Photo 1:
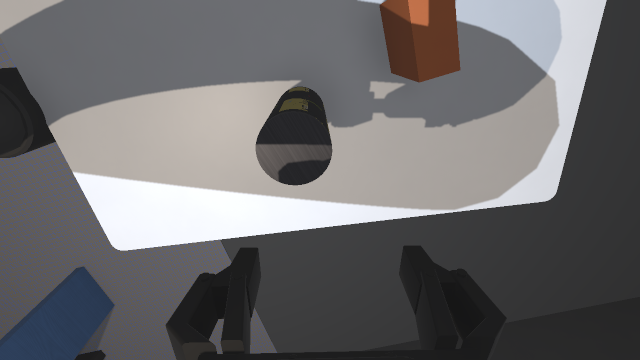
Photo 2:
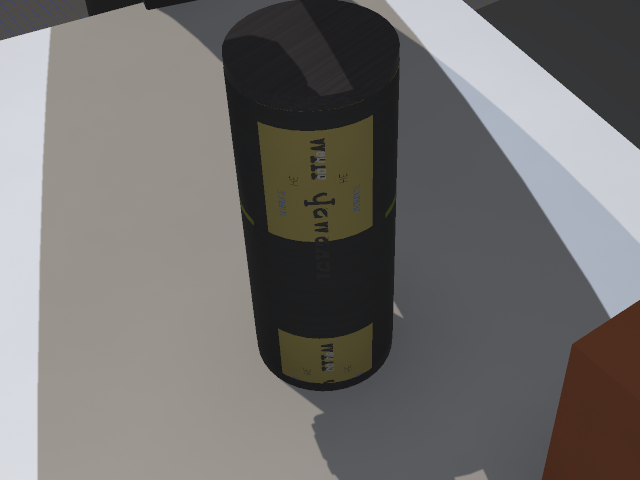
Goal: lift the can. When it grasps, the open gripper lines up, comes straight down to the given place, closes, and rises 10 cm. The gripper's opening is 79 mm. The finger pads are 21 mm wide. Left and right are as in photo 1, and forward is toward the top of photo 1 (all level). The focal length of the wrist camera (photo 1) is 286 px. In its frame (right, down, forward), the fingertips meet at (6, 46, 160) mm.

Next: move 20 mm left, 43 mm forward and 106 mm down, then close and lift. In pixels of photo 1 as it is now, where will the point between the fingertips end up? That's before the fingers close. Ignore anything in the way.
(299, 134)

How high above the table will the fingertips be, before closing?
91 mm

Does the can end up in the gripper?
Yes.
